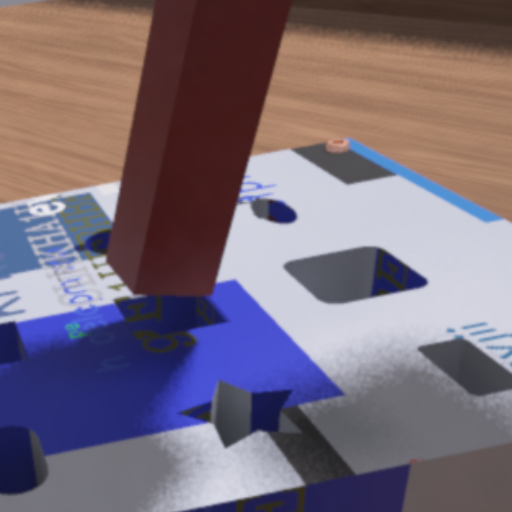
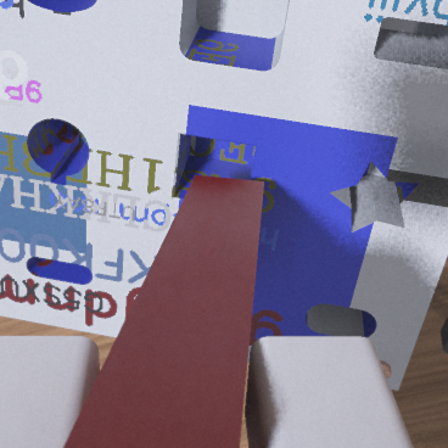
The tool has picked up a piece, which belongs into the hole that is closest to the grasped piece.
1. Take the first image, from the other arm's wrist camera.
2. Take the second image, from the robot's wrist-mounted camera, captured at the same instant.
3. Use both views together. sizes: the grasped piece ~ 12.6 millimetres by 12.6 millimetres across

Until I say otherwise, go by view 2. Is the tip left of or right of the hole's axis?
Right
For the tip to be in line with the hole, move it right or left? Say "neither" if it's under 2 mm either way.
Left
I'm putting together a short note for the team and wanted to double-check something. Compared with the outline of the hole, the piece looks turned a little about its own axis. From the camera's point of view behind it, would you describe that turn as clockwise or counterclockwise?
Counterclockwise
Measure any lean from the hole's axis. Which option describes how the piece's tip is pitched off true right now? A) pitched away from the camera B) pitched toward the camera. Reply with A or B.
A
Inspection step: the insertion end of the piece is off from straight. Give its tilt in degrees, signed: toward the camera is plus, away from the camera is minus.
-14.5°
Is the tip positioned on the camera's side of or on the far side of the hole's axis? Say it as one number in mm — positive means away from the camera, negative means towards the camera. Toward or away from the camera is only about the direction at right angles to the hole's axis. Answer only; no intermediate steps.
+2.5
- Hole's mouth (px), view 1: (168, 310)
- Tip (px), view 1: (157, 278)
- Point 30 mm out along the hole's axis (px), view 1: (163, 119)
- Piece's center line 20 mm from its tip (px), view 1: (188, 143)
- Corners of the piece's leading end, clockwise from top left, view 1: (105, 261), (179, 263), (212, 296), (133, 294)
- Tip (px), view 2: (226, 211)
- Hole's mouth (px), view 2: (213, 173)
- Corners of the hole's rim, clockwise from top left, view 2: (179, 134), (255, 146), (245, 210), (173, 198)
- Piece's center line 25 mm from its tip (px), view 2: (213, 265)
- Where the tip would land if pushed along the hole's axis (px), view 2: (231, 189)
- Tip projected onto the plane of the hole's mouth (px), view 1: (158, 324)
